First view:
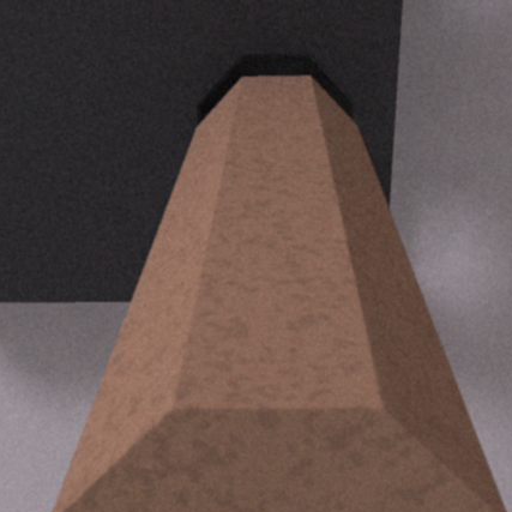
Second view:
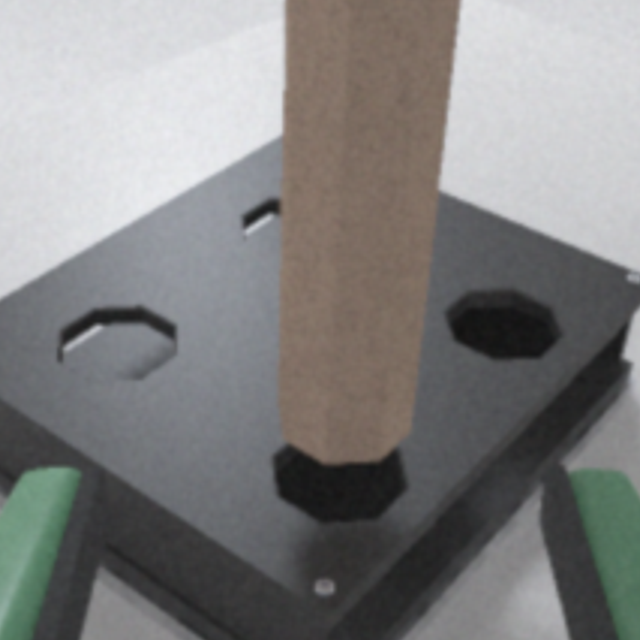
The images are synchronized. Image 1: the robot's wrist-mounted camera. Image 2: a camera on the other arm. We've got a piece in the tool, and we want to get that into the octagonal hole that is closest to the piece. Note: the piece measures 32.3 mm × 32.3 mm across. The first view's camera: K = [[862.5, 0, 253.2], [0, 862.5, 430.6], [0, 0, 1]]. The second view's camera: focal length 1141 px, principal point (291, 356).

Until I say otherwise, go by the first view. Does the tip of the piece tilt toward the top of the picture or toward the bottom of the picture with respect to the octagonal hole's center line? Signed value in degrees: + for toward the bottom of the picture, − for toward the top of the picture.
0
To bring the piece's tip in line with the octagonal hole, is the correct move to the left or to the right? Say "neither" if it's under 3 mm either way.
neither
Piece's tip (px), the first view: (276, 160)
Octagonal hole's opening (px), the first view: (276, 138)
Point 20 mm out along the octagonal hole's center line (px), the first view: (276, 160)
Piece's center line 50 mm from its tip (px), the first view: (277, 237)
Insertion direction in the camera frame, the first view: [0.02, -0.51, 0.86]
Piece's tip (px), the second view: (343, 417)
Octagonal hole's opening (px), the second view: (340, 471)
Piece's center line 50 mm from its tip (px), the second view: (354, 254)
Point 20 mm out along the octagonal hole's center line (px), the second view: (343, 416)
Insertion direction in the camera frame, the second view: [-0.02, 0.77, 0.64]
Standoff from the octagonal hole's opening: 19.7 mm
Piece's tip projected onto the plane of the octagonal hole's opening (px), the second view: (340, 471)
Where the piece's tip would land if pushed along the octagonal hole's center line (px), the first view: (276, 138)
